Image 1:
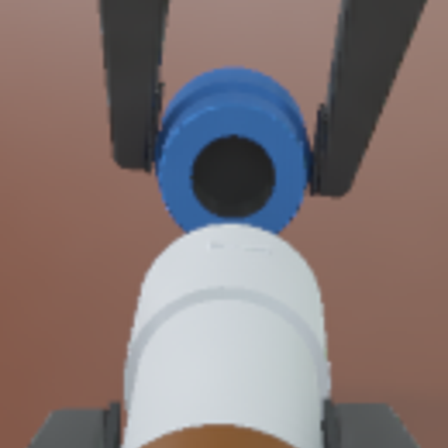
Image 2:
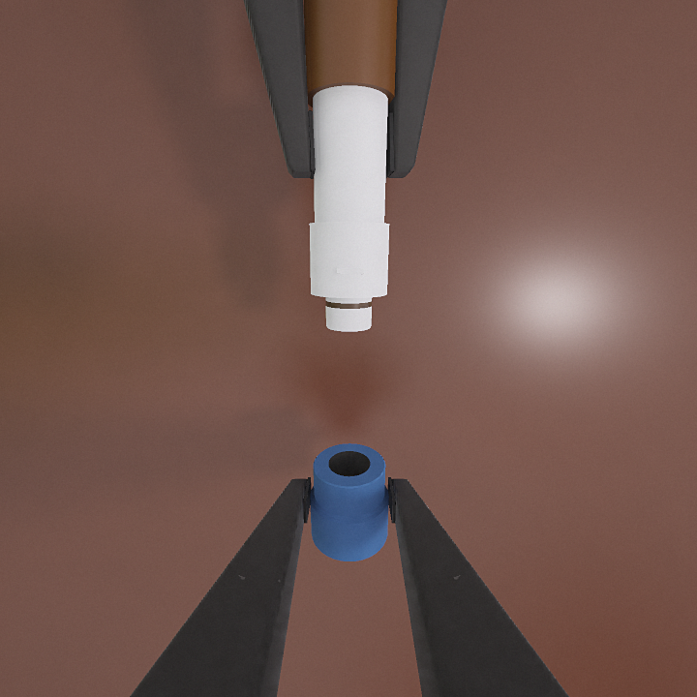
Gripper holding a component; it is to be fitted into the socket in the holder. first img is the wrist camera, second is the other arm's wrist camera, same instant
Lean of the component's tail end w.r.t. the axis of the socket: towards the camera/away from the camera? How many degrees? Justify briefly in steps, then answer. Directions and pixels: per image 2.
Tip at (348, 327)
50 mm back along its center line: (350, 145)
If it were straight, that would be at (348, 142)
The difference has a component of 2.4 px away from the camera
At about 0.69 px/mm, that's 2.4 / 0.69 = 3.5 mm
Its tail end leans asin(3.5 / 50) = 4° that way, so its tip points towards the camera
Answer: away, 4 deg
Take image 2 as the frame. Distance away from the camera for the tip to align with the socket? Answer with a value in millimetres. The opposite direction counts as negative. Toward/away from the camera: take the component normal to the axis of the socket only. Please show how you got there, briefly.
Image 2: tip at (348, 327), socket at (349, 463)
Image 1: tip at (231, 280), socket at (233, 177)
Let g be the gap along the axis, d the offset away from image 2's camera, and s the offset to the right in image 2
s ≈ -0.1 mm
In image 2 it looks 39.5 mm out along the axis: 0.81 g + 0.58 d = 39.5
In image 1 it looks 13.3 mm out along the axis: 0.24 g + 0.96 d - 0.14 s = 13.3
Solving: g = 47.3 mm, d = 2.0 mm
Answer: -2.0
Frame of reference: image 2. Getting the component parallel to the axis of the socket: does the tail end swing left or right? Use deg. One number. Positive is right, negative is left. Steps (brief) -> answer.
Tip at (348, 327)
50 mm back along its center line: (350, 145)
If it were straight, that would be at (348, 142)
The difference has a component of 2.0 px right
At about 3.77 px/mm, that's 2.0 / 3.77 = 0.5 mm
Its tail end leans asin(0.5 / 50) = 1° that way, so its tip points left
Answer: -1
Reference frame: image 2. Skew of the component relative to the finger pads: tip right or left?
left
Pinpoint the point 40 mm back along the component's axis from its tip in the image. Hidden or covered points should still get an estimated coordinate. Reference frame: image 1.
(224, 432)
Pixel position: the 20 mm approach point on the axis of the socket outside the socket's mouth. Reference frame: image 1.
(233, 209)
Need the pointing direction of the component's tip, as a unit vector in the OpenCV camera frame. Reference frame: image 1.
[0.01, -0.13, 0.99]
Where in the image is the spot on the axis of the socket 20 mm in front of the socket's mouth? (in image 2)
(349, 410)
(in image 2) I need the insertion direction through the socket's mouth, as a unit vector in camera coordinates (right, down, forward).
[0.00, 0.95, 0.32]
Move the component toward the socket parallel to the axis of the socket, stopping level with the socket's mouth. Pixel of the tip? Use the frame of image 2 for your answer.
(349, 459)
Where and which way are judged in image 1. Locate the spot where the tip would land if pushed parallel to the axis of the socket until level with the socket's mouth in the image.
(231, 189)
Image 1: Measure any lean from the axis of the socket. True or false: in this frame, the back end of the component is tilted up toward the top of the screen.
False
